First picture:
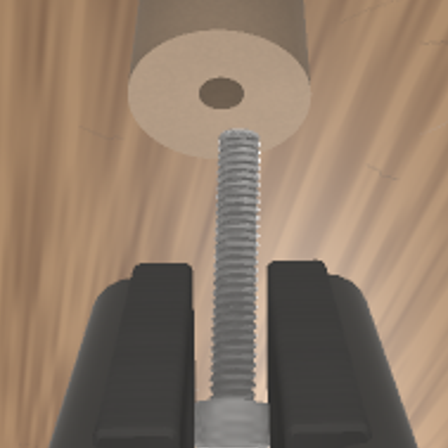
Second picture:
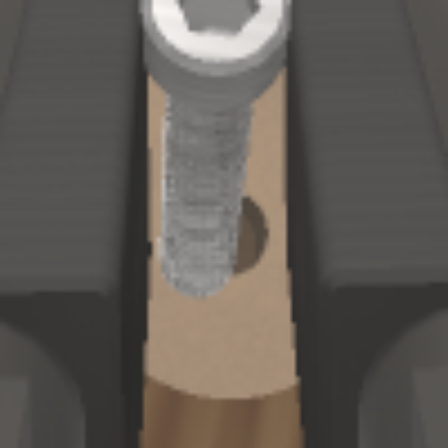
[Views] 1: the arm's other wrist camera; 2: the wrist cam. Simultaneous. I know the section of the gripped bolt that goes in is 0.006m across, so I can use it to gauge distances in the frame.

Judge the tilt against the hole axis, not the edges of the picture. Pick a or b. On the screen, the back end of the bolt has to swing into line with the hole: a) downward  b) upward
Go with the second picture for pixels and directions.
a
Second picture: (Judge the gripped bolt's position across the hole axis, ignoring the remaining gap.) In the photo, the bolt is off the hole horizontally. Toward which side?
The left side
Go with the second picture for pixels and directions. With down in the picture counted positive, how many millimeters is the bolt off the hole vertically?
2.5 mm
